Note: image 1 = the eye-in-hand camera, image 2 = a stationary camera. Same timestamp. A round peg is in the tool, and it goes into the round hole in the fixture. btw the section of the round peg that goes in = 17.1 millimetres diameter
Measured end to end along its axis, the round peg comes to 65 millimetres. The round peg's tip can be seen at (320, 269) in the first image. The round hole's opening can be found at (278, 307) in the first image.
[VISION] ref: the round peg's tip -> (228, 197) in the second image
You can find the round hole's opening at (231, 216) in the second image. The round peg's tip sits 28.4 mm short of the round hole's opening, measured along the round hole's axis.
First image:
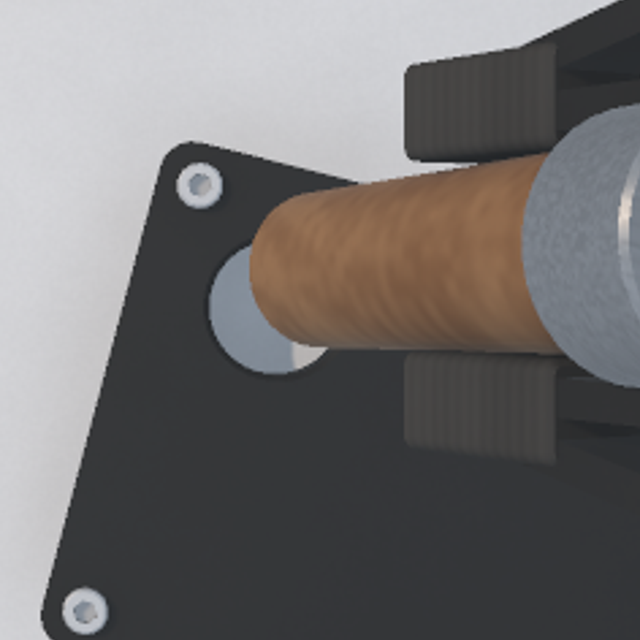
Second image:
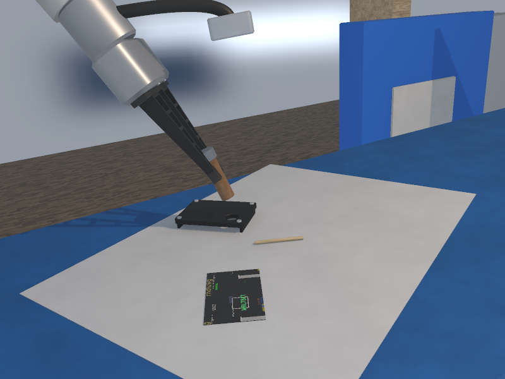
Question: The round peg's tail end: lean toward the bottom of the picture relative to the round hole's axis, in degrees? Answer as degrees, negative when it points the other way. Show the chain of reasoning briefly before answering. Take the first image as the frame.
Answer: Leading end at (320, 269)
50 mm back along its center line: (621, 248)
If it were straight, that would be at (395, 257)
The difference has a component of 9.7 px toward the top of the picture
At about 12.54 px/mm, that's 9.7 / 12.54 = 0.8 mm
Its tail end leans asin(0.8 / 50) = 1° that way, so its leading end points toward the bottom of the picture
Answer: -1

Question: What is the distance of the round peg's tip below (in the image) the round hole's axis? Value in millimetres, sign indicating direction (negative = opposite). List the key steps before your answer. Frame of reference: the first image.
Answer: Leading end at (320, 269), round hole at (278, 307)
Gap along the axis ≈ 28.4 mm
Pushed straight in, it lands at (293, 274)
Its miss has a component of 33.3 px toward the top of the picture
Scale that way ≈ 7.84 px/mm
Offset = 33.3 / 7.84 = 4.2 mm
Answer: -4.2

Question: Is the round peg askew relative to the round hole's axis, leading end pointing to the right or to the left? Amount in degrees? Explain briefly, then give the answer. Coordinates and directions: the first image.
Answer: Leading end at (320, 269)
50 mm back along its center line: (621, 248)
If it were straight, that would be at (395, 257)
The difference has a component of 235.8 px to the right
At about 12.98 px/mm, that's 235.8 / 12.98 = 18.2 mm
Its tail end leans asin(18.2 / 50) = 21° that way, so its leading end points to the left
Answer: Left, 21°
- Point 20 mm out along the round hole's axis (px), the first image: (295, 308)
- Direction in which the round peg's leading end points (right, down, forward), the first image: [-0.25, 0.03, 0.97]
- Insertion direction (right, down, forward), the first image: [0.12, 0.02, 0.99]
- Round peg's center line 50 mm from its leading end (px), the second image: (209, 161)
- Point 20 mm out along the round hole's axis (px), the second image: (230, 202)
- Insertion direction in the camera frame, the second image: [0.07, 0.93, 0.35]
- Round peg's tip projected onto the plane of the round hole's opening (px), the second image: (230, 218)

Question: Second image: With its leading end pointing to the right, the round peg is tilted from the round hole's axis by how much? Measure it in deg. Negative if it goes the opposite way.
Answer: +21

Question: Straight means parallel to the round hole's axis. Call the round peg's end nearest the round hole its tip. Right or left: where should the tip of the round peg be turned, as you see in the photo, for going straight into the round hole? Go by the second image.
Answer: left

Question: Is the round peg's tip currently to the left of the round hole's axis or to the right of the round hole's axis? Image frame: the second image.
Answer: Left

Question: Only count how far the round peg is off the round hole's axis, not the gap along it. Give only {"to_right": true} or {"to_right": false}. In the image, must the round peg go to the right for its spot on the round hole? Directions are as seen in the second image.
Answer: {"to_right": true}
